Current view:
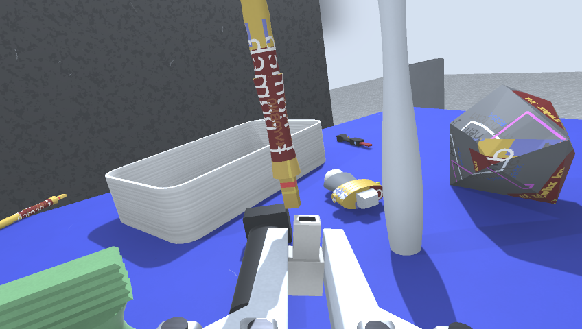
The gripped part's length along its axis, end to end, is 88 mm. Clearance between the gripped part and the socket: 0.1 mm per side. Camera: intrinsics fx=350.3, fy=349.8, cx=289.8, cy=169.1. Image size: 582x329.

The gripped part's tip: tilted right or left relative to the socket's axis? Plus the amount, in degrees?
right, 11.7°
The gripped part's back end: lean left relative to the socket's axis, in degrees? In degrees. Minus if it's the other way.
11.7
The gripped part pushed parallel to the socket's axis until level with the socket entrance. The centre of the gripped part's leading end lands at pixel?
(293, 209)
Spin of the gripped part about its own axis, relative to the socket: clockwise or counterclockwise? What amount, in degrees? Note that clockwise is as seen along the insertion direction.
Hard to tell from this view: somewhere between 26.0° clockwise and 7.0° counterclockwise. I'd look again from closer, or from another side.
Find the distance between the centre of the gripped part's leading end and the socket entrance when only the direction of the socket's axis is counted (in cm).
0.09 cm
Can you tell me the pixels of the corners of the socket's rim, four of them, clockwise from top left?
(299, 216), (314, 216), (315, 221), (299, 221)
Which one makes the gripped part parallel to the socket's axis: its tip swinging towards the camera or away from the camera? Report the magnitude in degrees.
away, 0.6°
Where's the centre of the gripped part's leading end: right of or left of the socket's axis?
left
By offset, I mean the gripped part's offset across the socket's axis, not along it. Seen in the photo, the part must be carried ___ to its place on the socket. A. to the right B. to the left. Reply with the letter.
A
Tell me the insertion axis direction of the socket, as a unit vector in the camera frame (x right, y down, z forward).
[-0.03, 0.95, 0.33]
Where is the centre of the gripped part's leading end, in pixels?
(293, 206)
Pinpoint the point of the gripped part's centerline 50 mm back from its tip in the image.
(260, 37)
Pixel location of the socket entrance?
(307, 218)
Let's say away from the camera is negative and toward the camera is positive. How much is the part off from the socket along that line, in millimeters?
-6.1 mm
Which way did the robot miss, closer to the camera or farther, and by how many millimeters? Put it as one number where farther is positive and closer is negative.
+6.1 mm
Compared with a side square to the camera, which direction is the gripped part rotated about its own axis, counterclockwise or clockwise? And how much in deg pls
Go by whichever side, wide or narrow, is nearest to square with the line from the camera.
Hard to tell from this view: somewhere between 35.0° clockwise and 2.0° clockwise. A closer look or another angle would help.
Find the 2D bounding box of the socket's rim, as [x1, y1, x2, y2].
[299, 216, 315, 221]
